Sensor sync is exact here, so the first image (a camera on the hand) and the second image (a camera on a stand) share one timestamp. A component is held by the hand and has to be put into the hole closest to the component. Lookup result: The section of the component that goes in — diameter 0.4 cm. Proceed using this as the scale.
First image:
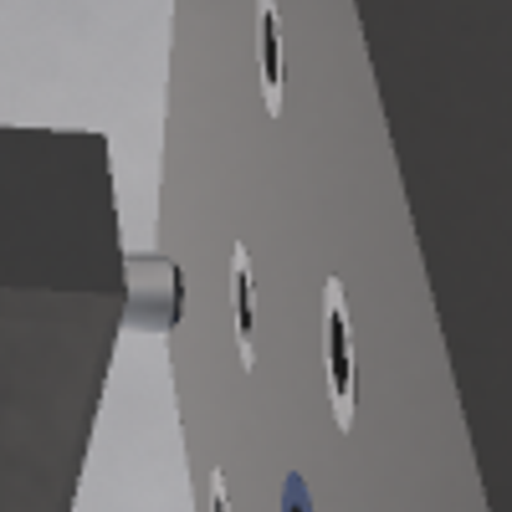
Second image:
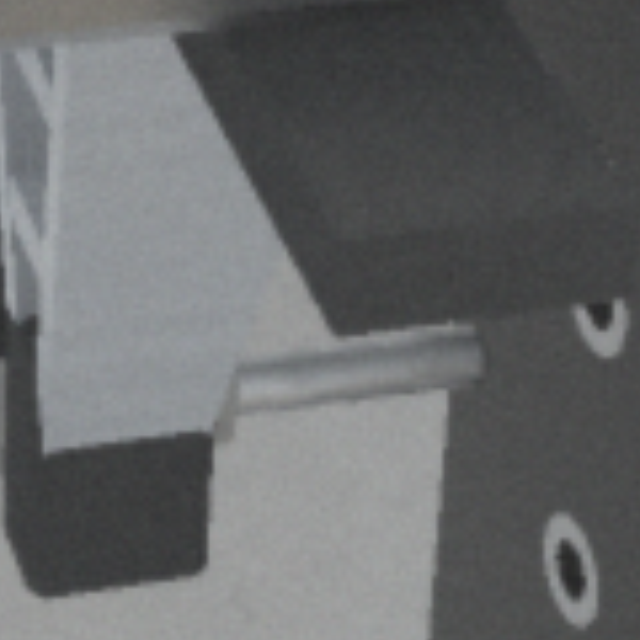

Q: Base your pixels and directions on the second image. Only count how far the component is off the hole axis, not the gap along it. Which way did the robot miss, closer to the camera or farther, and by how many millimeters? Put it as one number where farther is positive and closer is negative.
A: +3 mm
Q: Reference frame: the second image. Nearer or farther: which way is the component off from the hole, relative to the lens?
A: Farther
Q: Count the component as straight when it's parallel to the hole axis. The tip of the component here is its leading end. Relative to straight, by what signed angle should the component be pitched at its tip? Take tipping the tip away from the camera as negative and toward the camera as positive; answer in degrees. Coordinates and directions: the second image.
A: -6°
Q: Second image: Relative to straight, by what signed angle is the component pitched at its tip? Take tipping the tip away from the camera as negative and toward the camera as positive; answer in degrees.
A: +6°
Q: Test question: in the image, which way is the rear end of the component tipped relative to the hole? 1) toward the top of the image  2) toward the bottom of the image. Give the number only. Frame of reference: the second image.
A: 1
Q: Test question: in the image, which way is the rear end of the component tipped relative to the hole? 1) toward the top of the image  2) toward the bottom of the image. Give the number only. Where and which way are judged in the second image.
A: 1
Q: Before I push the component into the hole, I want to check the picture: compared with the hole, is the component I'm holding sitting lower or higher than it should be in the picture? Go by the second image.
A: lower
